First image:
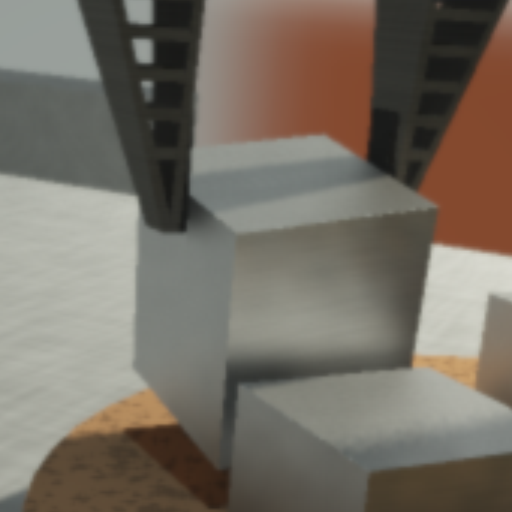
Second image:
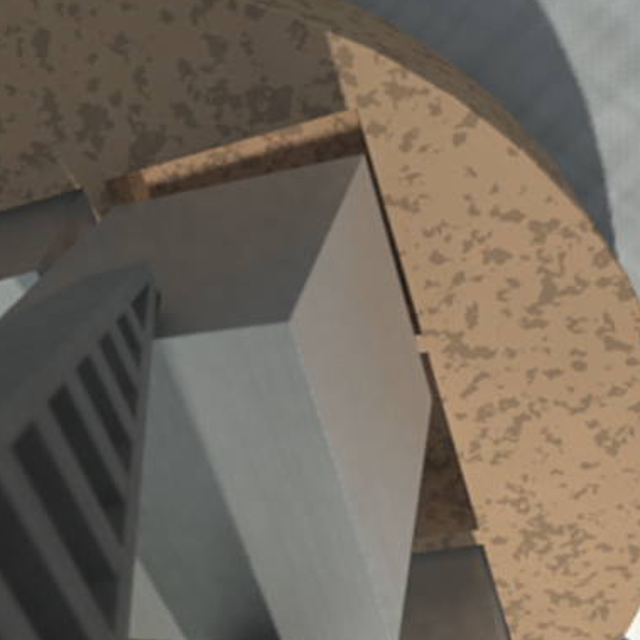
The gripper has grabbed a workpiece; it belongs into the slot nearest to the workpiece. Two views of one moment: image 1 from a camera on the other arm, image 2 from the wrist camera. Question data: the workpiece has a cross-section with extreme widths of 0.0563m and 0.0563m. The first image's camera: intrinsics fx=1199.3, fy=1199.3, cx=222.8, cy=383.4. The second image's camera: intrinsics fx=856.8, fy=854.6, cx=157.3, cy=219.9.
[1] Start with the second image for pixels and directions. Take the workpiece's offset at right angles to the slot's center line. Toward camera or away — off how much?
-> 0.9 mm away from the camera.

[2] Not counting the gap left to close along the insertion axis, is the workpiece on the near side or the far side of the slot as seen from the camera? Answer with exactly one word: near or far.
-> far

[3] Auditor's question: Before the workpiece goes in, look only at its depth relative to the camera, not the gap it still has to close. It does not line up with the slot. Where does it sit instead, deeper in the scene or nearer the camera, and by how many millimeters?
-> Deeper in the scene, 0.9 mm

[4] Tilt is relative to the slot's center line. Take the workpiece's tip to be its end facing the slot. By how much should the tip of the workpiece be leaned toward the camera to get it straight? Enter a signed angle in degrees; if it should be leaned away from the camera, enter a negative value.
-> 1.8°

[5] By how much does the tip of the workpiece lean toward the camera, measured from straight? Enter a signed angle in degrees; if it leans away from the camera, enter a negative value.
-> -1.8°

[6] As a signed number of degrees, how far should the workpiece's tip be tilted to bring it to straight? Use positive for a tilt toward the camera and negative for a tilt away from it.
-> +1.8°

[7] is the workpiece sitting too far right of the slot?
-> yes

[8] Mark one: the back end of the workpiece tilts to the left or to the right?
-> left
